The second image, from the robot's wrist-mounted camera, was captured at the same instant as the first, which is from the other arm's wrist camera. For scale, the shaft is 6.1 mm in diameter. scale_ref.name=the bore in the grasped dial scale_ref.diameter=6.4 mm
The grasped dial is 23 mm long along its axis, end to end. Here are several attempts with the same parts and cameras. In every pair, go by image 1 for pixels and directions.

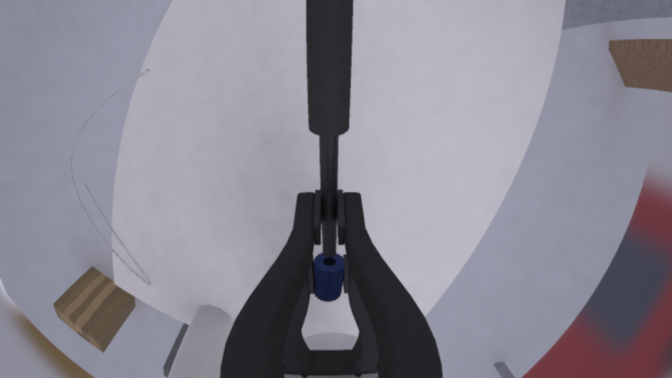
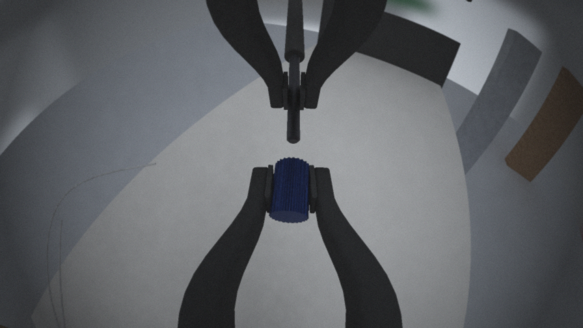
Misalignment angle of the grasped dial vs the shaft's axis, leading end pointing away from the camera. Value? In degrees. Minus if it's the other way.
10

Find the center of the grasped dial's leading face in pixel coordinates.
(329, 261)

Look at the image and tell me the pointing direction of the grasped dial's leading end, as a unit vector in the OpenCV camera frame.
[0.06, -0.90, -0.44]

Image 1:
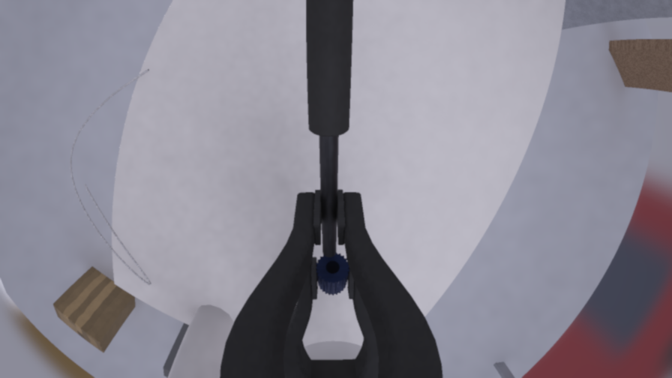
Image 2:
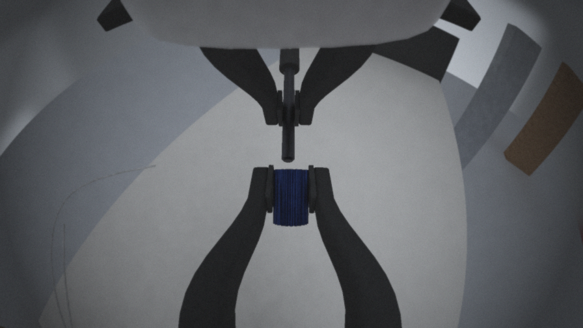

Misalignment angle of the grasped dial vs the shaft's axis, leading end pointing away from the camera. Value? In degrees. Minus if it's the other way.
-15

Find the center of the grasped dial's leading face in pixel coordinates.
(332, 267)

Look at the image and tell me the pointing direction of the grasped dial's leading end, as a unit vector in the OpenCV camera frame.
[0.02, -0.62, -0.78]
